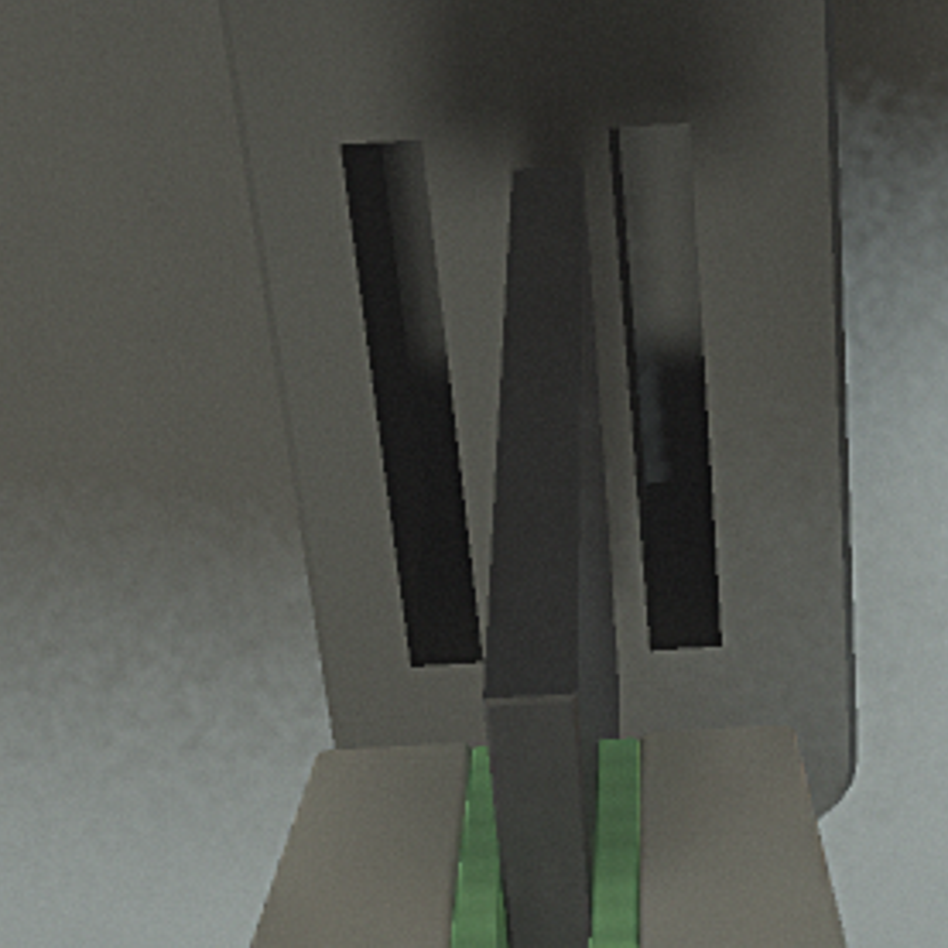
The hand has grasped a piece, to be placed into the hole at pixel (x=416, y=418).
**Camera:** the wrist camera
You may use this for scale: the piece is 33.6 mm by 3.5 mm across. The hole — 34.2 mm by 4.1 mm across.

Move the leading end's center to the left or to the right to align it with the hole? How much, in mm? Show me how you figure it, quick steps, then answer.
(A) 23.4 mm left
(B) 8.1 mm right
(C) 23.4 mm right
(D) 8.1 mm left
Leading end at x=568, y=441, hole at x=416, y=418
Gap along the axis ≈ 3.6 mm
Pushed straight in, it lands at x=569, y=400
Its miss has a component of 152.4 px to the right
Scale that way ≈ 18.86 px/mm
Offset = 152.4 / 18.86 = 8.1 mm
So: D

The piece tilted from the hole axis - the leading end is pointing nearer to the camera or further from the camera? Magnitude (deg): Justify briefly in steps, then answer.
If it were straight, the piece would be seen about 36° from end-on
It's seen about 36° from end-on
Its tail end leans 36 - 36 = 0°
So: 0°

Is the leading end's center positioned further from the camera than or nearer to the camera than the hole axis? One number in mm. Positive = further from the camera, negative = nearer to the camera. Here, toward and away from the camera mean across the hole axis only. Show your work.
Leading end at x=568, y=441, hole at x=416, y=418
Gap along the axis ≈ 3.6 mm
Pushed straight in, it lands at x=569, y=400
Its miss has a component of 24.8 px nearer to the camera
Scale that way ≈ 15.31 px/mm
Offset = 24.8 / 15.31 = 1.6 mm
So: -1.6

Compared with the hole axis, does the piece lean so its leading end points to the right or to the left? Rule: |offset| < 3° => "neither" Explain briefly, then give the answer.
Leading end at x=568, y=441
30 mm back along its center line: x=561, y=857
If it were straight, that would be at x=561, y=857
The difference has a component of 0.0 px to the right
At about 23.33 px/mm, that's 0.0 / 23.33 = 0.0 mm
Its tail end leans asin(0.0 / 30) = 0° that way
So: neither
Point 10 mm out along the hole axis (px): x=404, y=535
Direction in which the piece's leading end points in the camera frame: [-0.06, -0.50, 0.86]
